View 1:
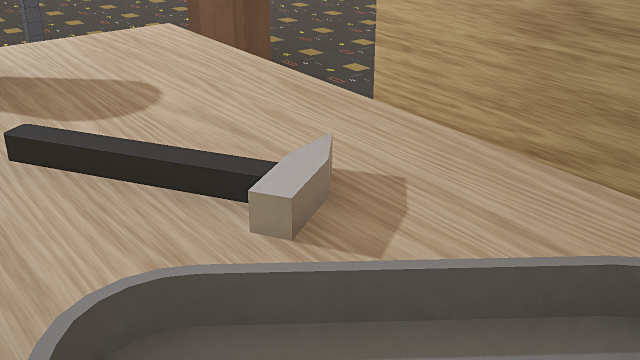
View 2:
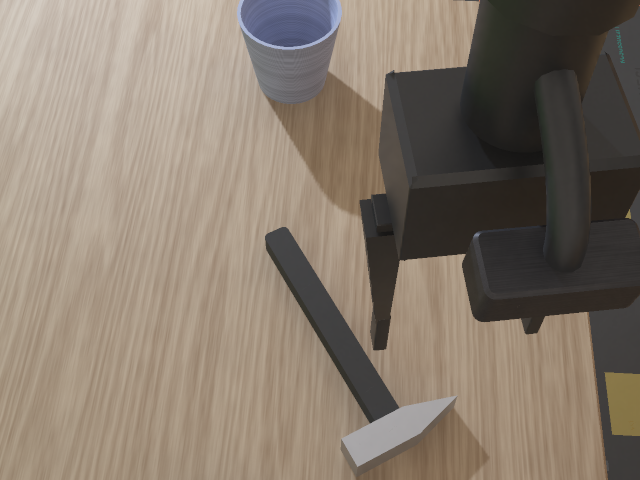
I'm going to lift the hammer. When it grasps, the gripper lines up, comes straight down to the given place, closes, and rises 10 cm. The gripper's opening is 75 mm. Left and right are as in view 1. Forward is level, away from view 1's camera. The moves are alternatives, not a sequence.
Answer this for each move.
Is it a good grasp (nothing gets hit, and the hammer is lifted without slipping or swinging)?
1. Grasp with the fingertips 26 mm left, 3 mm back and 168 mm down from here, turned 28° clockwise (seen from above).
Yes.
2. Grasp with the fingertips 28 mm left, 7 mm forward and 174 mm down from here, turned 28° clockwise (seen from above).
Yes.
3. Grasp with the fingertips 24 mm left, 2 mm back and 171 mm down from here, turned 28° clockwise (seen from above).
Yes.
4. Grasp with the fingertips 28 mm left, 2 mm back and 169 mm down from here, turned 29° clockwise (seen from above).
Yes.
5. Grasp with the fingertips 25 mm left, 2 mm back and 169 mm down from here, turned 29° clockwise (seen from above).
Yes.
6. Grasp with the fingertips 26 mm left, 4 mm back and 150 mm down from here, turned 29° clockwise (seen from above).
No.
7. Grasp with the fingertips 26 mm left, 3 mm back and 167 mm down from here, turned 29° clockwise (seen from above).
Yes.
